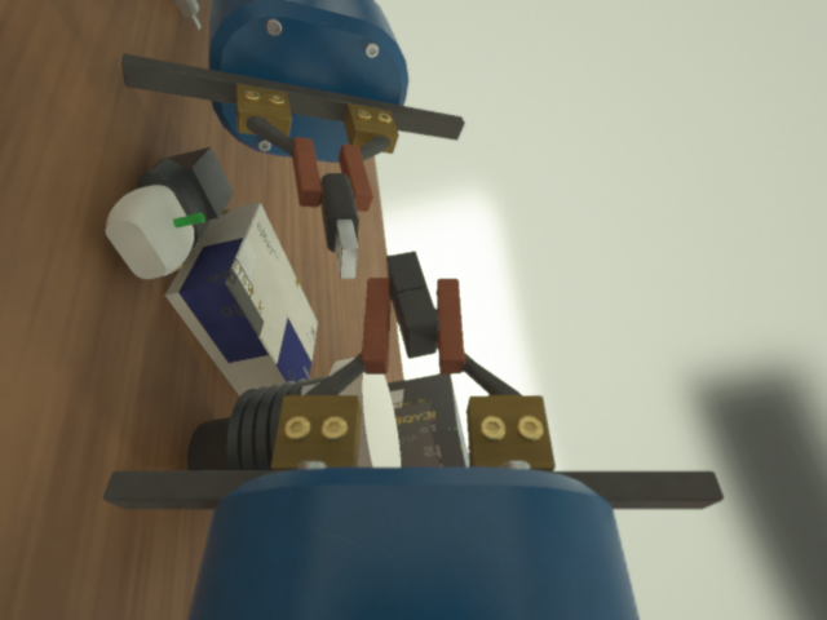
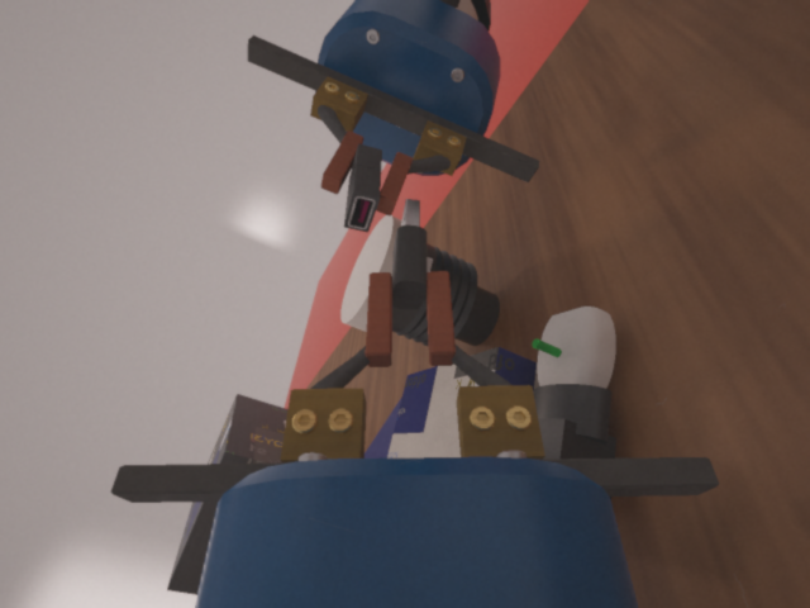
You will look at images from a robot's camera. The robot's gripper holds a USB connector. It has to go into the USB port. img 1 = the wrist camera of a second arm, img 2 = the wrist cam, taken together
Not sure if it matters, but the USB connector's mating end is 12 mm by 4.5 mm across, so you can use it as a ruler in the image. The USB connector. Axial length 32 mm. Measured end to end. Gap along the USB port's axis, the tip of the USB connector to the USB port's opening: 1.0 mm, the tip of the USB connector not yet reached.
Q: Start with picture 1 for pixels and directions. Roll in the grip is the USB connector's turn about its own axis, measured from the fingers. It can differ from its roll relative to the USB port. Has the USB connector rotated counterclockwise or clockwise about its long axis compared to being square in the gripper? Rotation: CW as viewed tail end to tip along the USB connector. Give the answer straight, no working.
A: Clockwise

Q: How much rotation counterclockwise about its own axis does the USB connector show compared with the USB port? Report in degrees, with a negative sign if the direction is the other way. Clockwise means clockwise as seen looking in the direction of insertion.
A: 10

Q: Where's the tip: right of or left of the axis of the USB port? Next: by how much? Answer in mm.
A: Left, 14.2 mm

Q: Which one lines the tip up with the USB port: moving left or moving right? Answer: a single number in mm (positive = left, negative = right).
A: -14.2

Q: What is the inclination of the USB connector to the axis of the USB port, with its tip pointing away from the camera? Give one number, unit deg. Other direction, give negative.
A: -2

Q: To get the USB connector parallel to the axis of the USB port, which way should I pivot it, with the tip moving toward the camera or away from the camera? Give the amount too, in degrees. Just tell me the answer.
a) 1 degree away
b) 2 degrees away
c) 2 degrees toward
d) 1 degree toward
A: b

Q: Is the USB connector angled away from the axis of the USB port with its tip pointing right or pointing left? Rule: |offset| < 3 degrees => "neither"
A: neither

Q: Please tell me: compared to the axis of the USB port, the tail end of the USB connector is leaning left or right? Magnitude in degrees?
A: 0 degrees

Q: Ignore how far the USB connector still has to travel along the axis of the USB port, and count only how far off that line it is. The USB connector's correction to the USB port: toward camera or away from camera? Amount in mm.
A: Away from camera, 7.6 mm.

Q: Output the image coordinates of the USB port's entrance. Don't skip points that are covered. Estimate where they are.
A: [402, 271]

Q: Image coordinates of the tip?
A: [348, 264]

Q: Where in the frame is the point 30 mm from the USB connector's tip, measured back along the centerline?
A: [335, 197]

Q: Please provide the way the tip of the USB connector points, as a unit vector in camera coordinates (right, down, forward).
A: [0.22, 0.77, -0.60]

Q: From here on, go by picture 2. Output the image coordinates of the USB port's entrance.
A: [361, 213]

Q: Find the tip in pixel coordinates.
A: [410, 212]

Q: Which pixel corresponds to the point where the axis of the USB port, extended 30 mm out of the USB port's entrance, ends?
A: [355, 287]

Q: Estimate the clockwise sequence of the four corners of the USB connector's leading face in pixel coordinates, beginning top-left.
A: [405, 197], [420, 199], [414, 225], [401, 224]

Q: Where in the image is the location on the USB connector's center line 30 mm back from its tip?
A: [408, 289]

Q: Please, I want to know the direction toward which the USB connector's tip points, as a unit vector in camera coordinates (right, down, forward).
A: [0.02, -0.84, 0.54]

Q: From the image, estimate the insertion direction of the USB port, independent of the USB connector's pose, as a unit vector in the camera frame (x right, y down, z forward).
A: [0.00, -0.82, 0.57]

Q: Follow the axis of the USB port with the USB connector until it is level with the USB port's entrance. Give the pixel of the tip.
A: [410, 210]

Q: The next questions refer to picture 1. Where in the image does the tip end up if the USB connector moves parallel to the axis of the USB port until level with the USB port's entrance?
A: [349, 266]
